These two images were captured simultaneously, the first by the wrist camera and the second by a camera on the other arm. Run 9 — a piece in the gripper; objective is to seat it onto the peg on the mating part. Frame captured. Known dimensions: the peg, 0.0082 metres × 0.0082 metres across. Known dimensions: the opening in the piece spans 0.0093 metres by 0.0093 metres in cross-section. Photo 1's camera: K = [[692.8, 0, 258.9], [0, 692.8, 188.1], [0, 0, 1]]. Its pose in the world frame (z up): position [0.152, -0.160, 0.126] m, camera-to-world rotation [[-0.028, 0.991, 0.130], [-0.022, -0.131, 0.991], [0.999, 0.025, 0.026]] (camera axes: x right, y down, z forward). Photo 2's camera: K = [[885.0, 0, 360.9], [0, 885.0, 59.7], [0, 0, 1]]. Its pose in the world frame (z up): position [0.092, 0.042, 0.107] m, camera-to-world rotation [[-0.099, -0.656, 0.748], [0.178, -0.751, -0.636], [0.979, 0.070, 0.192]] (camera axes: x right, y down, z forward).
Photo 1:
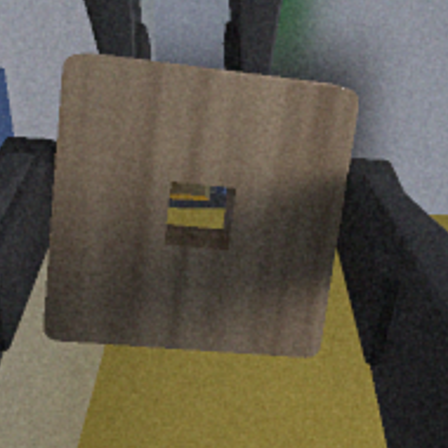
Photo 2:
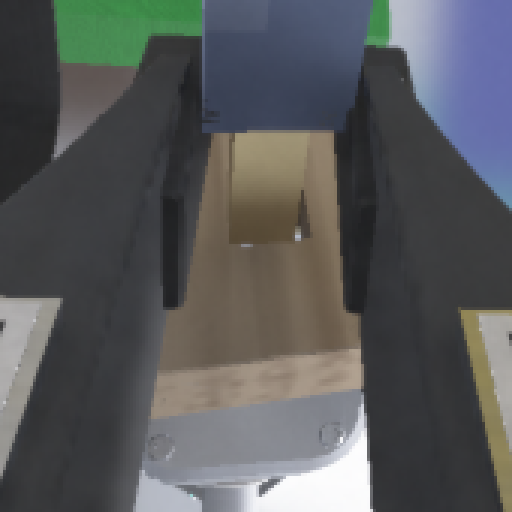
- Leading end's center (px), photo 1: [197, 198]
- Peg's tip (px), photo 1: [186, 175]
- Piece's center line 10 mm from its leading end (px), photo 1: [199, 213]
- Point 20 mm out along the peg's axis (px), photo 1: [181, 199]
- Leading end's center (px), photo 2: [272, 212]
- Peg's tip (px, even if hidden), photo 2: [259, 221]
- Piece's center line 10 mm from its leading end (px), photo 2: [271, 253]
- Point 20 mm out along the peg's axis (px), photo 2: [252, 303]
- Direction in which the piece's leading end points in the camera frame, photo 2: [0.08, -0.70, -0.71]
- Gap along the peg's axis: 2.5 mm
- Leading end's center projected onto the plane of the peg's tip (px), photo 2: [273, 200]
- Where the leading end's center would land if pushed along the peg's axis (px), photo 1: [197, 195]

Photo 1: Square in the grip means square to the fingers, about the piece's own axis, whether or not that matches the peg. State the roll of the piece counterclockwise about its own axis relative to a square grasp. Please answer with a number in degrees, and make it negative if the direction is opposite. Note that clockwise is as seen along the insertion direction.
-3

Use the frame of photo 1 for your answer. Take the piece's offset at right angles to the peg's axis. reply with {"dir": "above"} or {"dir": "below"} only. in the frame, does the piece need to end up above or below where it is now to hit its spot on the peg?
{"dir": "above"}

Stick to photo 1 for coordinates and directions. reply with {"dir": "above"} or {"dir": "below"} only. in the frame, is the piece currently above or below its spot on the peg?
{"dir": "below"}

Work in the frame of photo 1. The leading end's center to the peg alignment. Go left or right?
Left

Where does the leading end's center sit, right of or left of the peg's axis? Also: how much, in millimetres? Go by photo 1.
Right, 1.8 mm

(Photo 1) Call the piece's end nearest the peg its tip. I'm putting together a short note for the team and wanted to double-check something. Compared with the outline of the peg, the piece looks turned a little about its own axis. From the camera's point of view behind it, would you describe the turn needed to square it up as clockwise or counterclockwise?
Counterclockwise

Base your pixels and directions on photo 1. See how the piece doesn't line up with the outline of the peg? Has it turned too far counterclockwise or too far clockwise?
clockwise
